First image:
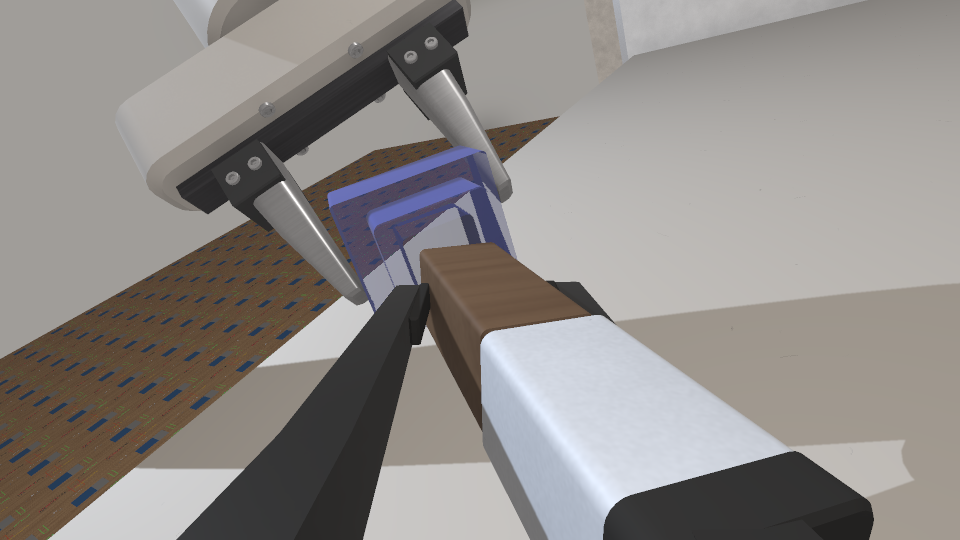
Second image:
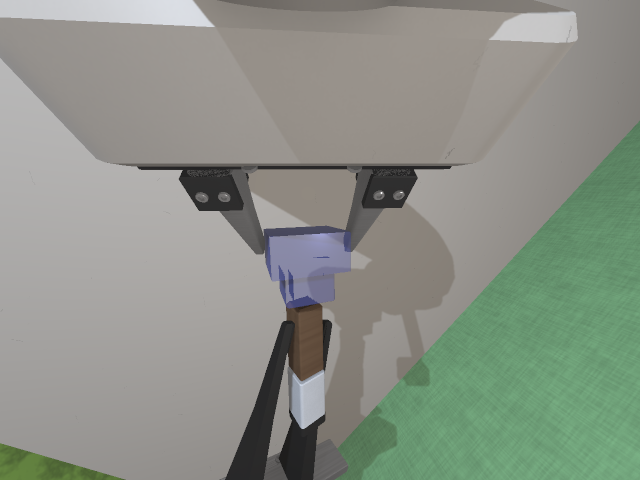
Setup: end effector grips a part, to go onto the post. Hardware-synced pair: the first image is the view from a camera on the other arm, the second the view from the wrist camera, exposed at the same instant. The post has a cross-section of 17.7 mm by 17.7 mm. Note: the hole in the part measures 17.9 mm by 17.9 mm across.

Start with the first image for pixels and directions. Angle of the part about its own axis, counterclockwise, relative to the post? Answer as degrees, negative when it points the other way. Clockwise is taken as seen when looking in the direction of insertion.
-16

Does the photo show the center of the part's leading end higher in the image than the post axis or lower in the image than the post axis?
higher

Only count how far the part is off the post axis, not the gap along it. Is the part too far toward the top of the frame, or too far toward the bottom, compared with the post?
Too far toward the top

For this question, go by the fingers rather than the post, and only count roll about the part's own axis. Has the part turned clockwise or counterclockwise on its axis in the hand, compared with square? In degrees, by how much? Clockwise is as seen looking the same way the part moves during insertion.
15 degrees counterclockwise

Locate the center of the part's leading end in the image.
(448, 260)

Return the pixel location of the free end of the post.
(457, 280)

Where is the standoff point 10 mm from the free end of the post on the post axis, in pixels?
(447, 268)

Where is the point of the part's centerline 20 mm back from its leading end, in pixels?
(430, 240)

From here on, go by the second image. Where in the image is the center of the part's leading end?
(305, 294)

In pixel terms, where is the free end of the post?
(303, 302)

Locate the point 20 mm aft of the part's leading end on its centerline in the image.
(304, 263)

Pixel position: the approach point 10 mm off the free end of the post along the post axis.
(303, 287)

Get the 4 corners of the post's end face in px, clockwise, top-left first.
(288, 301), (307, 295), (320, 303), (299, 310)

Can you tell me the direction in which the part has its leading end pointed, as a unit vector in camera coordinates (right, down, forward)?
[0.02, 0.99, 0.17]

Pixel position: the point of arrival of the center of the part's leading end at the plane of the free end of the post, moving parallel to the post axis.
(306, 304)

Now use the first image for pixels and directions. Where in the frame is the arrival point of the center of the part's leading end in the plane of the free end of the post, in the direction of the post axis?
(455, 267)
